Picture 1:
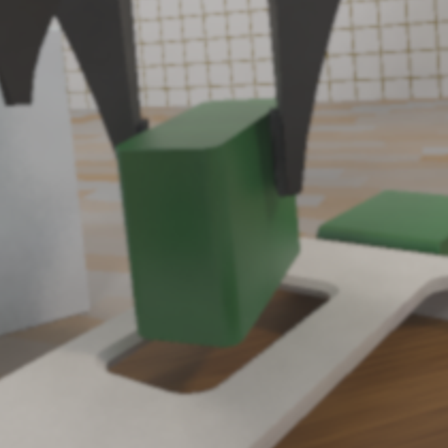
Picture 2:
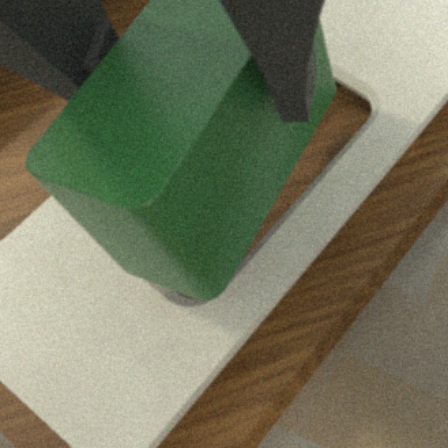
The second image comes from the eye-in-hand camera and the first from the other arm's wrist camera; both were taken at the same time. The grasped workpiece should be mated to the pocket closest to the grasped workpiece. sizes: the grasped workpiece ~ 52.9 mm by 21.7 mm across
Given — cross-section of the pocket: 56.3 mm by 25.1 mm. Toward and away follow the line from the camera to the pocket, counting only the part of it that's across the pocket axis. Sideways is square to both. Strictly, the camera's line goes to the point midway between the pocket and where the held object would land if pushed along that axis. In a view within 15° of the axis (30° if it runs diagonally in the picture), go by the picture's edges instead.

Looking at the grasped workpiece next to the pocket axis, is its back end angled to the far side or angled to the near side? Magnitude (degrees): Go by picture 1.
Near side, 2°
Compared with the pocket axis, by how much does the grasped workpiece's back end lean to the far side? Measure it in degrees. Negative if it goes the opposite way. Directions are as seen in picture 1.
-2
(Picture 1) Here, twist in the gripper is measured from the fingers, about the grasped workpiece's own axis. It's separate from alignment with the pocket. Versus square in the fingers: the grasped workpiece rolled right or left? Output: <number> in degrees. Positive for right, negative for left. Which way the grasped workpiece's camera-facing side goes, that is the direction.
-20
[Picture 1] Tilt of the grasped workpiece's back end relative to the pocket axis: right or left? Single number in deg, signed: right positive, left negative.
-1
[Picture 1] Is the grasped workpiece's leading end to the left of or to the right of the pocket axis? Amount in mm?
Right, 1 mm
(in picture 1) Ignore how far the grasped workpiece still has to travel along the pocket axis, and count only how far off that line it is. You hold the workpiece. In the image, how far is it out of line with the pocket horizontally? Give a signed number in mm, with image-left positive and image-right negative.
-1 mm
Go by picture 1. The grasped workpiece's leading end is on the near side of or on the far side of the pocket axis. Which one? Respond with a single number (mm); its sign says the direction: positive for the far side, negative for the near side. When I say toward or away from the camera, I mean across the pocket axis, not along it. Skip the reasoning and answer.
4
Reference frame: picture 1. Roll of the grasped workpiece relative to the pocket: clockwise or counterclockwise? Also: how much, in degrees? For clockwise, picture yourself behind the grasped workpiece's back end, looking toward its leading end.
Counterclockwise, 15°
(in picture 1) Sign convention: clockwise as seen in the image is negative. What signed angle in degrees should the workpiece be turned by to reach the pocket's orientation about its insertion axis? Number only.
-15
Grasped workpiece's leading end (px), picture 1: [227, 287]
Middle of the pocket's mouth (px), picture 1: [225, 321]
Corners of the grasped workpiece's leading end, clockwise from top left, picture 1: [220, 243], [304, 247], [238, 349], [130, 338]
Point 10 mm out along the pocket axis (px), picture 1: [222, 276]
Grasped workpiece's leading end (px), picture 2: [236, 168]
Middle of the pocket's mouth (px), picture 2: [251, 165]
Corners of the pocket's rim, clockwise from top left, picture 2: [106, 236], [295, 50], [380, 101], [196, 307]
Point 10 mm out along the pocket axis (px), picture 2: [238, 141]
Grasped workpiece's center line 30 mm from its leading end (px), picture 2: [193, 80]
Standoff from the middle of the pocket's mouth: 6 mm
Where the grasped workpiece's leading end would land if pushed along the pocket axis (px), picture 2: [244, 181]
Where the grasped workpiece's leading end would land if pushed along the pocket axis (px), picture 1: [229, 313]
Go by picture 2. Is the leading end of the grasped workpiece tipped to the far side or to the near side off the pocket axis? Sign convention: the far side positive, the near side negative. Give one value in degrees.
-1
